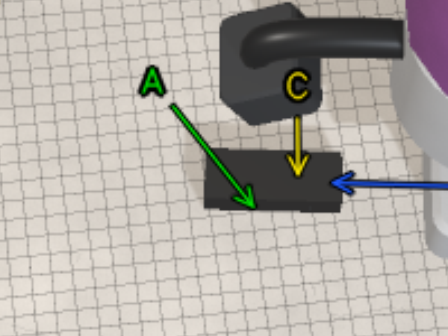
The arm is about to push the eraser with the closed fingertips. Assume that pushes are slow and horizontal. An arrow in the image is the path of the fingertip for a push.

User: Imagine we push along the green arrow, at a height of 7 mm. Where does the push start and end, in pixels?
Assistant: From [172, 106] to [252, 206]

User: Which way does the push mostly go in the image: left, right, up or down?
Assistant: down

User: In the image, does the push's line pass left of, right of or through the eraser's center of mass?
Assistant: Left of it

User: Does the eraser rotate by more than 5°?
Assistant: Yes.
